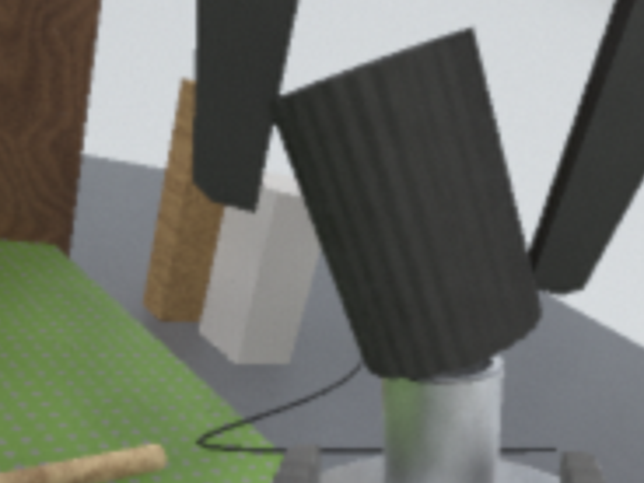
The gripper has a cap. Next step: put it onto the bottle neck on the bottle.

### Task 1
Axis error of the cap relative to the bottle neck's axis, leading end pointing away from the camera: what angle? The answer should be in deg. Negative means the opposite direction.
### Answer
3

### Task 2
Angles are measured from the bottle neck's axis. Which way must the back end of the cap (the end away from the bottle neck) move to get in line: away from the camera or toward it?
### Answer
Away from the camera

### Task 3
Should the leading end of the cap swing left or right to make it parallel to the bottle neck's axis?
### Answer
left

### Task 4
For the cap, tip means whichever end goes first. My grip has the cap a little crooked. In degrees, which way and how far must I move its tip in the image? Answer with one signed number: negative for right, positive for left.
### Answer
18°

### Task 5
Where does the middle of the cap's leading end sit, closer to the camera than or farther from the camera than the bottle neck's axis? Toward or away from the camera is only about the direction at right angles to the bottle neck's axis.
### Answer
closer

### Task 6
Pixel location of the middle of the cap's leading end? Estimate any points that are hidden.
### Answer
[451, 335]

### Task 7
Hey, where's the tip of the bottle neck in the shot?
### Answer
[442, 360]

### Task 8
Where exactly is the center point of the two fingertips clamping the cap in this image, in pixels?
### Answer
[396, 249]

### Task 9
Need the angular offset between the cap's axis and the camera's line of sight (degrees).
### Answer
70°

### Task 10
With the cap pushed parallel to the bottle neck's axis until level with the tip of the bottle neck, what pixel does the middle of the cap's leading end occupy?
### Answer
[450, 371]

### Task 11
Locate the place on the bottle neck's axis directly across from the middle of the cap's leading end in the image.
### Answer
[443, 325]
